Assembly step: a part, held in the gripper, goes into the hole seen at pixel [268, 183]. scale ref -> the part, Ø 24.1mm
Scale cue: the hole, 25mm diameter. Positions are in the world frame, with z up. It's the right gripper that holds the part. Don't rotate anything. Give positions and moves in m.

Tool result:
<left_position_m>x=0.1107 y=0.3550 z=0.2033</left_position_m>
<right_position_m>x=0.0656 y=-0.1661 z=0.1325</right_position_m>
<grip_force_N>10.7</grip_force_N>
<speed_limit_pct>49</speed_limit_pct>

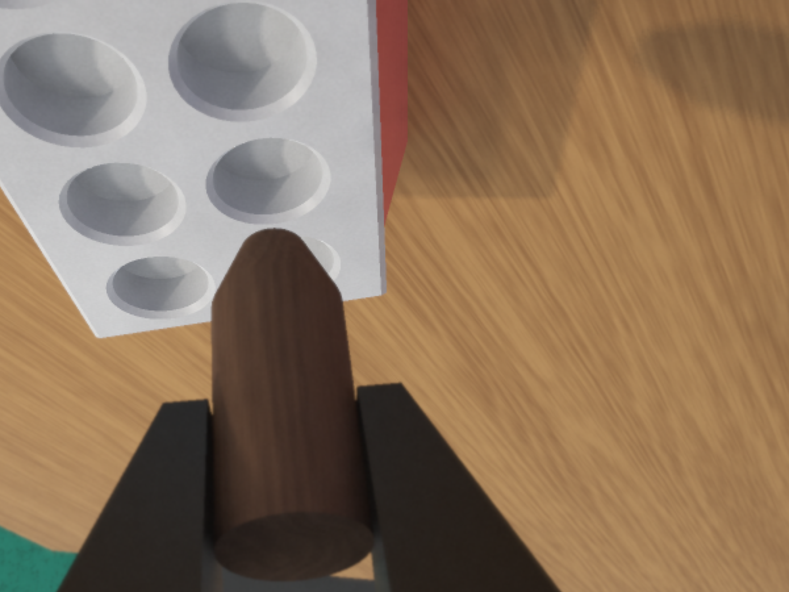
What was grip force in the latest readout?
10.7 N
